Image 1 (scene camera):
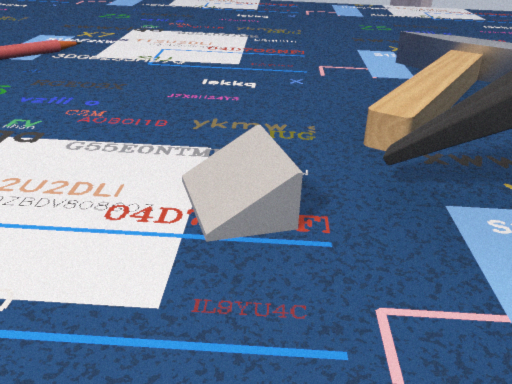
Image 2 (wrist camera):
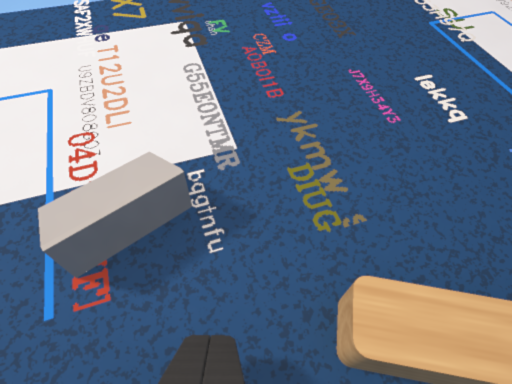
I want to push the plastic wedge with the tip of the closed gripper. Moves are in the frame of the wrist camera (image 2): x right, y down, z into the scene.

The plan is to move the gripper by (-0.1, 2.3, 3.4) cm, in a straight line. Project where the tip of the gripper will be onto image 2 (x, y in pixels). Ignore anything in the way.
(219, 359)

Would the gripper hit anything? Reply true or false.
true
